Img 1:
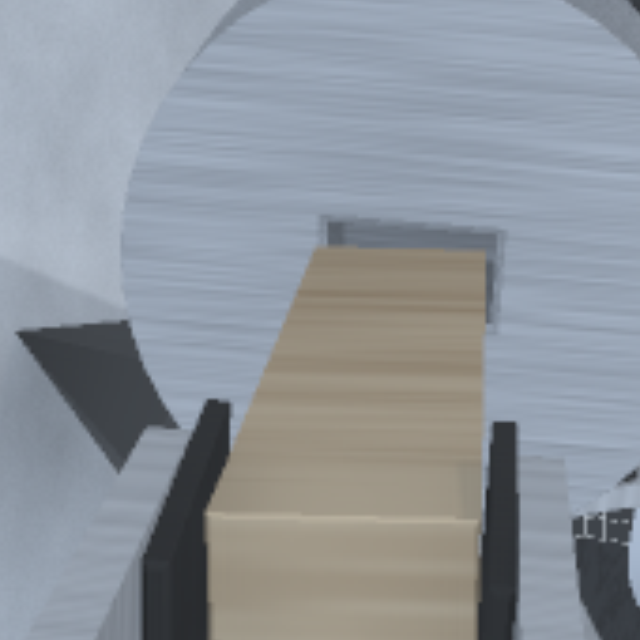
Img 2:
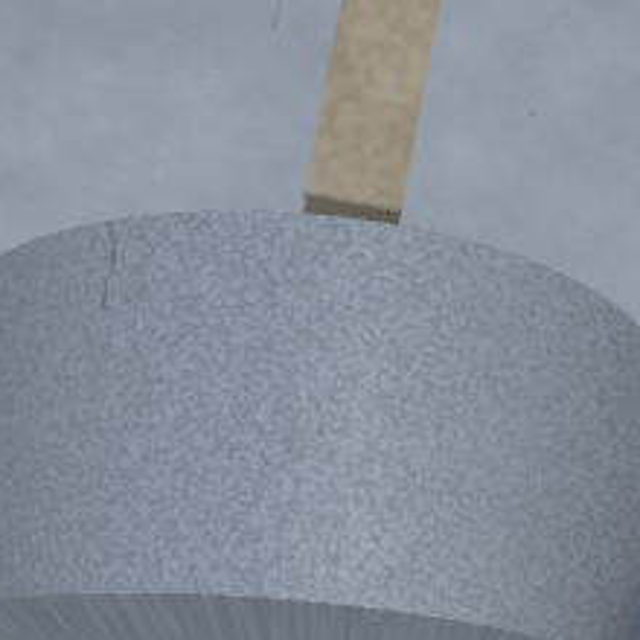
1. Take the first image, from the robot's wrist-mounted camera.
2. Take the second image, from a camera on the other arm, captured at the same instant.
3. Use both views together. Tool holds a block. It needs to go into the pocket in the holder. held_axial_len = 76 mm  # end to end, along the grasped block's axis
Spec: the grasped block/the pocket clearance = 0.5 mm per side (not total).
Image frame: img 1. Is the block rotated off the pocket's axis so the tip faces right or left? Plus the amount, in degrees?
0 degrees
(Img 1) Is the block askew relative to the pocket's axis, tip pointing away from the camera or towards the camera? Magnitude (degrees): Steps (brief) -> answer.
If it were straight, the block would be seen about 19° from end-on
It's seen about 12° from end-on
Its tail end leans 19 - 12 = 7° towards the camera, so its tip points away from the camera
Answer: 7 degrees away
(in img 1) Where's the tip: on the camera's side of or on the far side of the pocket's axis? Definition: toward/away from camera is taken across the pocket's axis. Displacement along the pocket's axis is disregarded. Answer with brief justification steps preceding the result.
Img 1: tip at x=400, y=292, pocket at x=409, y=275
Img 2: tip at x=347, y=242, pocket at x=306, y=380
Let g be the gap along the axis, d the offset away from img 1's camera, and s the offset to the right in img 1
s ≈ -0.5 mm
In img 1 it looks 1.6 mm out along the axis: 0.31 g + 0.95 d = 1.6
In img 2 it looks 11.7 mm out along the axis: 0.94 g - 0.07 d + 0.35 s = 11.7
Solving: g = 12.5 mm, d = -2.4 mm
Answer: camera's side
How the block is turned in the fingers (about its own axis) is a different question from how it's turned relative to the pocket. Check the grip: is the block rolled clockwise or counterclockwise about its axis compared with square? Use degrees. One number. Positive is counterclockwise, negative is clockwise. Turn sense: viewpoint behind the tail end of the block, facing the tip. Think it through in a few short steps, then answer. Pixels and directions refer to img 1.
Across its tip, its midline runs from x=316, y=290 to x=485, y=293
Square in the fingers, that would run from x=316, y=285 to x=484, y=298
So it's rolled about 3° counterclockwise
Answer: 3
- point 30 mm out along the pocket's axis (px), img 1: x=385, y=388
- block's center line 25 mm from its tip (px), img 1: x=387, y=360
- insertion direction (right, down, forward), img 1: [0.06, -0.51, 0.86]
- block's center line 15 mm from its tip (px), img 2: x=378, y=78
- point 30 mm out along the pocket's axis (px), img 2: x=332, y=49
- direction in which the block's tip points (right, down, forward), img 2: [-0.18, 0.98, -0.13]
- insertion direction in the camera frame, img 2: [-0.07, 0.99, -0.15]
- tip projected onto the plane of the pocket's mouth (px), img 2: x=336, y=383
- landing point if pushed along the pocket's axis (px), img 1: x=409, y=250
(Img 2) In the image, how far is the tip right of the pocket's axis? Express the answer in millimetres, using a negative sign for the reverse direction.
2.5
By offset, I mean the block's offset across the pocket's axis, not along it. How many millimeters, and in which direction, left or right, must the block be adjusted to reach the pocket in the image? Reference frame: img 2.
2.5 mm, left
